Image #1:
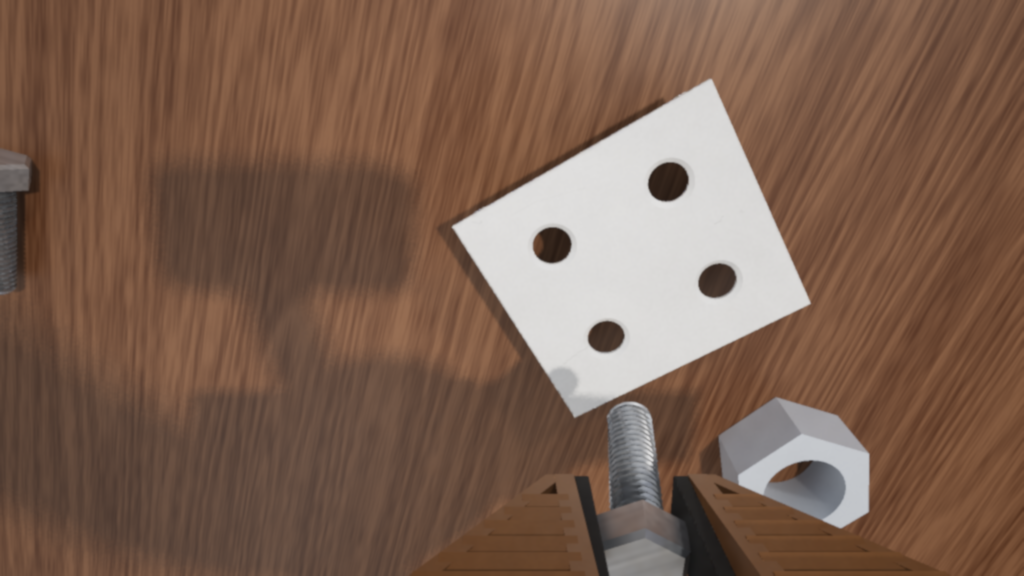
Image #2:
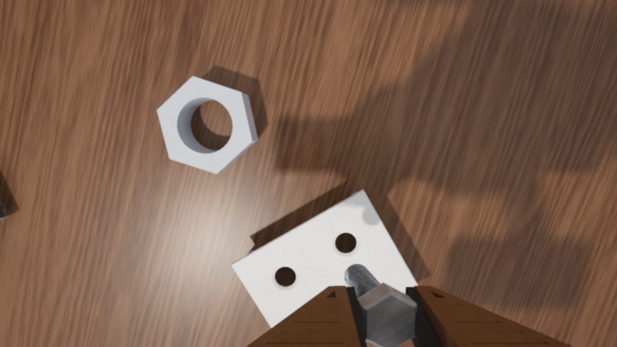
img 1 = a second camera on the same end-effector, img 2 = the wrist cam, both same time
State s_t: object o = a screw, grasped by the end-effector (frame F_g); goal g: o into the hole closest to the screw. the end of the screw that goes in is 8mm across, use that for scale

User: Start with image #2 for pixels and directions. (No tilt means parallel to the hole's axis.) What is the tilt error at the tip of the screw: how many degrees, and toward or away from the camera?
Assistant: 2° away from the camera
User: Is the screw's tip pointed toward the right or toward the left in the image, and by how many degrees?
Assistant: Toward the left, 8°
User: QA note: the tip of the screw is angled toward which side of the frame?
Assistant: Left
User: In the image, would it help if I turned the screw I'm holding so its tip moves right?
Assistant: Yes
